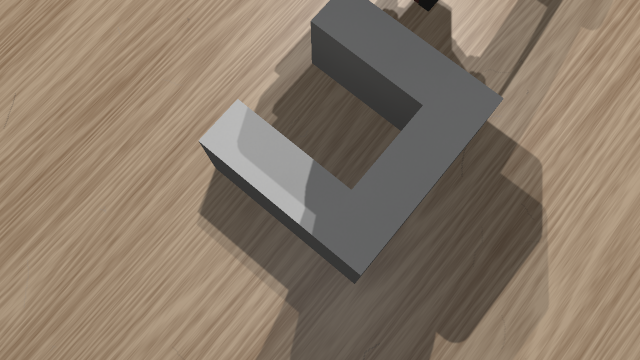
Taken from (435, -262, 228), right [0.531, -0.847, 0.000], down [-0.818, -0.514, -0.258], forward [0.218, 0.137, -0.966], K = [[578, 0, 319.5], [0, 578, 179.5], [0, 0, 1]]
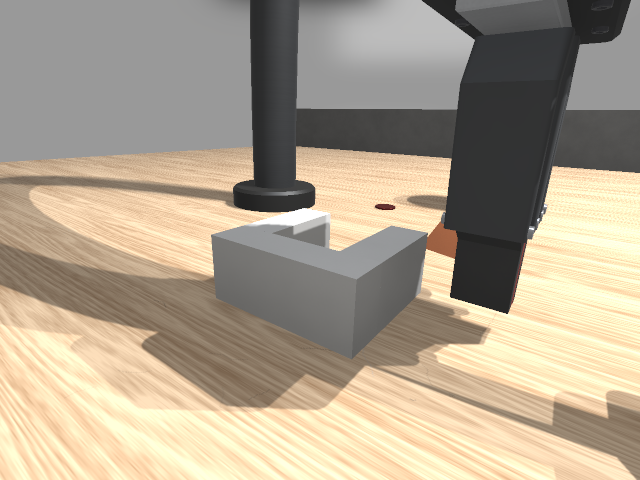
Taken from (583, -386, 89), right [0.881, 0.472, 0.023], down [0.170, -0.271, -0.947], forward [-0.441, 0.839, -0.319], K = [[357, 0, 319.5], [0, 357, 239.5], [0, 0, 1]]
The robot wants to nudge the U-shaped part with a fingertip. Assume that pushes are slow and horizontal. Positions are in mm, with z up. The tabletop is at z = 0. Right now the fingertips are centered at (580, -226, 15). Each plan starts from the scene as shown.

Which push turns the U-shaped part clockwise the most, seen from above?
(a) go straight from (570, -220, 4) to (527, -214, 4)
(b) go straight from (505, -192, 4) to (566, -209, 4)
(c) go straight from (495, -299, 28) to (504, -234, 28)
(b)

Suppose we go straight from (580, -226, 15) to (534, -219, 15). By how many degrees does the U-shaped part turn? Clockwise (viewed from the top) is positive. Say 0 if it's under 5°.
-6

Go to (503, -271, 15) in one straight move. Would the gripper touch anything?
Yes.

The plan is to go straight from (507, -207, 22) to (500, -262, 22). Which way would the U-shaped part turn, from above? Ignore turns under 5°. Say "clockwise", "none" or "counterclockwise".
none

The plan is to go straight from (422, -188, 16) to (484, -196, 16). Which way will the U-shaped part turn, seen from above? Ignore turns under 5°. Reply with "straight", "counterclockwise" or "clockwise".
clockwise
